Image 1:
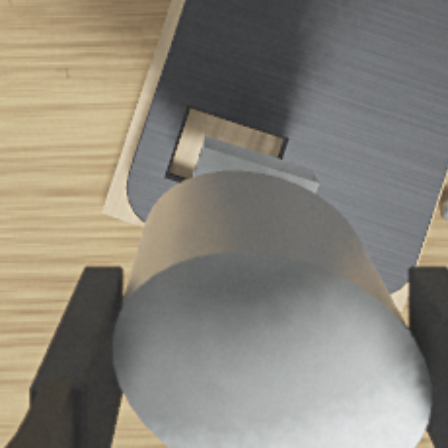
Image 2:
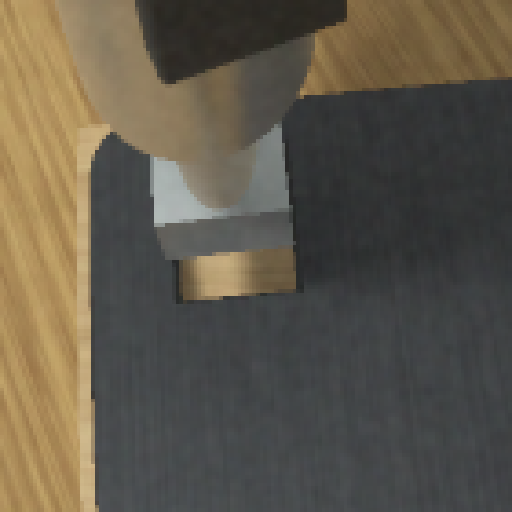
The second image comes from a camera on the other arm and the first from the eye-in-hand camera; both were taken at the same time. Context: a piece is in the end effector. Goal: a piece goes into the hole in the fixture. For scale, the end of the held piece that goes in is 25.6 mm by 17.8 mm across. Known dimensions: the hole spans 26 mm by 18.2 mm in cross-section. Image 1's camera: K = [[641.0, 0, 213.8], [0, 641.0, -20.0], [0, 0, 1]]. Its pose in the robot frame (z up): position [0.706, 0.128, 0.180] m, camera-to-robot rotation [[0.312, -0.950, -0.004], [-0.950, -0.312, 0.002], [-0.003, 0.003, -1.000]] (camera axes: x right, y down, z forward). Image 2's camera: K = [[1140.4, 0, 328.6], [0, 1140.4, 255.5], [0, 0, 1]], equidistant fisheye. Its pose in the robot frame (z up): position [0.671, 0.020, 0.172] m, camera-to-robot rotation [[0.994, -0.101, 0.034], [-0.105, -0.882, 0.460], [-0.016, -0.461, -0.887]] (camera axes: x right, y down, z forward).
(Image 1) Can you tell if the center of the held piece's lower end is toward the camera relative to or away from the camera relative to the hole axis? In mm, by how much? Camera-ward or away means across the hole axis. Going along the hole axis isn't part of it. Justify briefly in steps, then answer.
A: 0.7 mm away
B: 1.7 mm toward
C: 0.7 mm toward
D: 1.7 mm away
Image 1: leading end at (246,187), hole at (226,158)
Image 2: leading end at (223,178), hole at (233,220)
Let g be the gap along the axis, d the offset away from image 1's camera, and s the offset to the right in image 1
s ≈ 4.1 mm
In image 1 it looks 6.8 mm out along the axis: 0.27 g + 0.96 d - 0.04 s = 6.8
In image 2 it looks 6.1 mm out along the axis: 0.5 g - 0.28 d - 0.82 s = 6.1
Solving: g = 19.9 mm, d = 1.7 mm
Answer: D
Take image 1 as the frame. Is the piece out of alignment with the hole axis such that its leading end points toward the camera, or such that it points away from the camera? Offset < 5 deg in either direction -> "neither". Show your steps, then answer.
If it were straight, the piece would be seen about 18° from end-on
It's seen about 18° from end-on
Its tail end leans 18 - 18 = 0°
Answer: neither
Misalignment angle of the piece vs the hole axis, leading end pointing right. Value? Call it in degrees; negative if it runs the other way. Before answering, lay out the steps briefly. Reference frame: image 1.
Leading end at (246,187)
50 mm back along its center line: (261,296)
If it were straight, that would be at (262,295)
The difference has a component of 1.1 px left
At about 6.59 px/mm, that's 1.1 / 6.59 = 0.2 mm
Its tail end leans asin(0.2 / 50) = 0° that way
Answer: 0
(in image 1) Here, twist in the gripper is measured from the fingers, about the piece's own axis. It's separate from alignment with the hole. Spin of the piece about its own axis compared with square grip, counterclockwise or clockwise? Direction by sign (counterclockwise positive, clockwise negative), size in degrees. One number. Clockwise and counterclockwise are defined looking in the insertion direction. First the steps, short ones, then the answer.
Across its leading end, its midline runs from (196,171) to (297,203)
Square in the fingers, that would run from (193,187) to (299,187)
So it's rolled about 17° clockwise
Answer: -17
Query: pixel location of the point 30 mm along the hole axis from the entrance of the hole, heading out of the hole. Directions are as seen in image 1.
(229,197)
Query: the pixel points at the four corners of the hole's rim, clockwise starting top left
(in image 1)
(190,109), (285,140), (263,206), (168,175)
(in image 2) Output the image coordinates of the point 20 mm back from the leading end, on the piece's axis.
(208,97)
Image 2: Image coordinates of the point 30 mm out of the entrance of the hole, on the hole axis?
(213,113)
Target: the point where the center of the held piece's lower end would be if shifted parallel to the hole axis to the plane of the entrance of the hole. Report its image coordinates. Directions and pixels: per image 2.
(235,244)
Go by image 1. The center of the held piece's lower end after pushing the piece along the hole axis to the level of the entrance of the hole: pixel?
(243,162)
